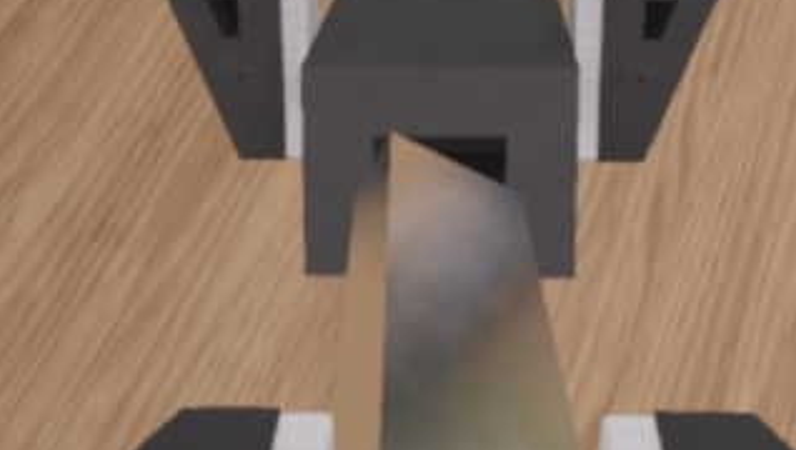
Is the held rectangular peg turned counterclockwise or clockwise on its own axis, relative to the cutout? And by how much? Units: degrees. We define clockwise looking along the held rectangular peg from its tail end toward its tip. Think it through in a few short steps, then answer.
Across its tip, its midline runs from (373, 166) to (501, 228)
Matched to the cutout, that would run from (365, 198) to (509, 196)
So it's rolled about 27° clockwise
Answer: Clockwise, 27°

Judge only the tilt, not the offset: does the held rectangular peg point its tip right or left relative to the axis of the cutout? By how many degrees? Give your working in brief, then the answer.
Tip at (437, 197)
30 mm back along its center line: (450, 401)
If it were straight, that would be at (423, 404)
The difference has a component of 27.0 px right
At about 19.43 px/mm, that's 27.0 / 19.43 = 1.4 mm
Its tail end leans asin(1.4 / 30) = 3° that way, so its tip points left
Answer: Left, 3°

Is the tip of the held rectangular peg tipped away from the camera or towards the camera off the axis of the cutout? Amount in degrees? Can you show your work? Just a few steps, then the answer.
If it were straight, the held rectangular peg would be seen about 21° from end-on
It's seen about 20° from end-on
Its tail end leans 21 - 20 = 1° towards the camera, so its tip points away from the camera
Answer: Away, 1°

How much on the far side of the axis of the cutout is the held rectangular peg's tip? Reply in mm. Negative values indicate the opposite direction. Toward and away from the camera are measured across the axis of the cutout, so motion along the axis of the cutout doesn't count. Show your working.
Tip at (437, 197), cutout at (439, 174)
Gap along the axis ≈ 16.8 mm
Pushed straight in, it lands at (442, 127)
Its miss has a component of 46.7 px towards the camera
Scale that way ≈ 11.11 px/mm
Offset = 46.7 / 11.11 = 4.2 mm
Answer: -4.2

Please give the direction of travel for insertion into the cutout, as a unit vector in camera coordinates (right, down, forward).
[0.01, -0.20, 0.98]
